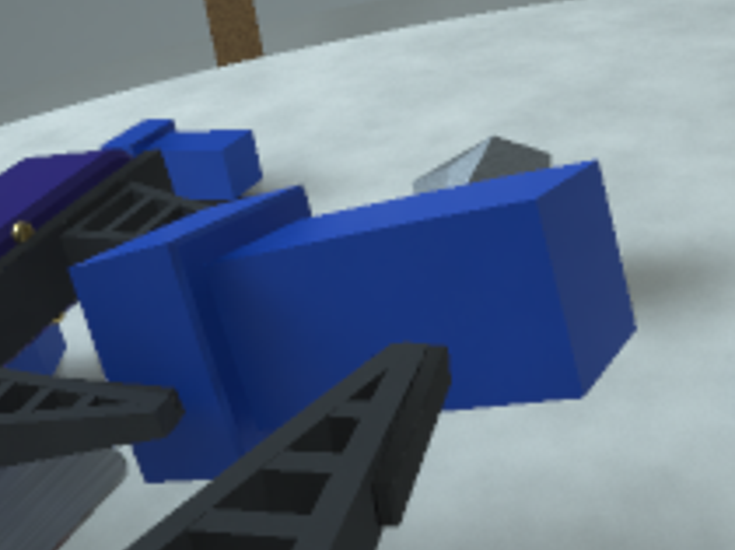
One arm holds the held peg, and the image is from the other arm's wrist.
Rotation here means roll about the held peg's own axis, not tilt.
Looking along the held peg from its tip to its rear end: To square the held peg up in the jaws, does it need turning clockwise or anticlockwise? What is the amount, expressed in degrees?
Anticlockwise, 13°
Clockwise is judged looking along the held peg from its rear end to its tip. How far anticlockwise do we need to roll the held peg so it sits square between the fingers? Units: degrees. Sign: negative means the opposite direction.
-13
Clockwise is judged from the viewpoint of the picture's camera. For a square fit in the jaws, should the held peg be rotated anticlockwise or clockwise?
Anticlockwise
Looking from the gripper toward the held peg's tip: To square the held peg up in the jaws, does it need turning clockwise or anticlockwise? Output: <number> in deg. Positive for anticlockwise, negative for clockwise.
-13
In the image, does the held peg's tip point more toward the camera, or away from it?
Toward
